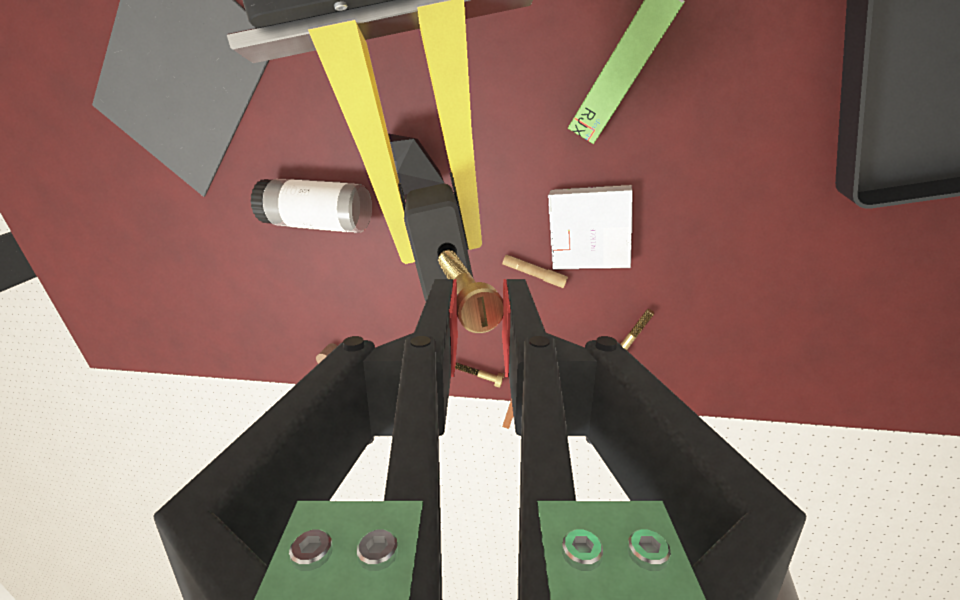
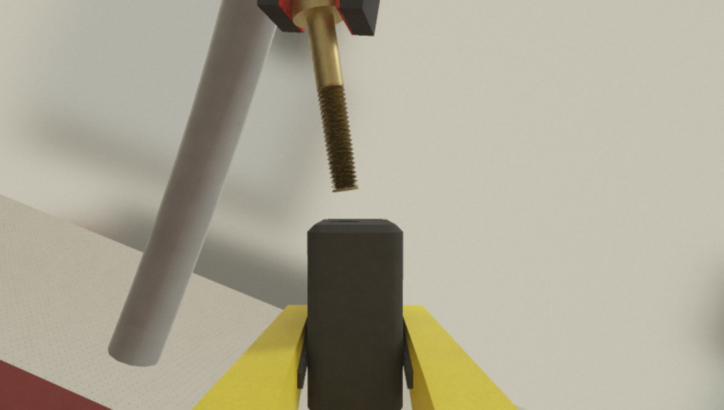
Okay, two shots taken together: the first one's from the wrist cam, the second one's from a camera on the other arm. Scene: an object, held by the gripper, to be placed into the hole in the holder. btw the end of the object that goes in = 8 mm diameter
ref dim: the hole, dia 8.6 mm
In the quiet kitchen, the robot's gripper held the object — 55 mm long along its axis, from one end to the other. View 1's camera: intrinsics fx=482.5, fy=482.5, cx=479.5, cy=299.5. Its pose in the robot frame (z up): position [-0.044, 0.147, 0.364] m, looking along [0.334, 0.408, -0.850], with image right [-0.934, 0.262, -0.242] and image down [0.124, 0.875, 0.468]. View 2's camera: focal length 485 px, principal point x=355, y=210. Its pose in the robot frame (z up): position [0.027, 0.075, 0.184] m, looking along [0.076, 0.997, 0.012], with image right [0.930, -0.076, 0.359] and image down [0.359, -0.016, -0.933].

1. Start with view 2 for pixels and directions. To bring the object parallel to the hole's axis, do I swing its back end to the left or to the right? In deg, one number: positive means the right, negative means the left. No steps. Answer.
8
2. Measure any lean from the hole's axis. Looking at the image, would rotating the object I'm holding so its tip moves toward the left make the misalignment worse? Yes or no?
No
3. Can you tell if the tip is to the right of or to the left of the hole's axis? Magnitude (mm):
Right, 0.3 mm
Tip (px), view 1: x=447, y=259
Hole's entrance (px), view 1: x=447, y=252
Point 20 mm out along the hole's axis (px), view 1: x=449, y=267
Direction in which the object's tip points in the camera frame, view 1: [-0.26, -0.37, 0.89]
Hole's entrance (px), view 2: x=344, y=221
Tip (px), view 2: x=345, y=190
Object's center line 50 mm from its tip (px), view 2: x=319, y=13
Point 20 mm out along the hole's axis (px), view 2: x=344, y=149
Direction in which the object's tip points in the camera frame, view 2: [0.15, 0.99, 0.00]
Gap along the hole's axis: 8.5 mm
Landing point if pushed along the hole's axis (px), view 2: x=345, y=221
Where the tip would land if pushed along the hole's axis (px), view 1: x=446, y=253
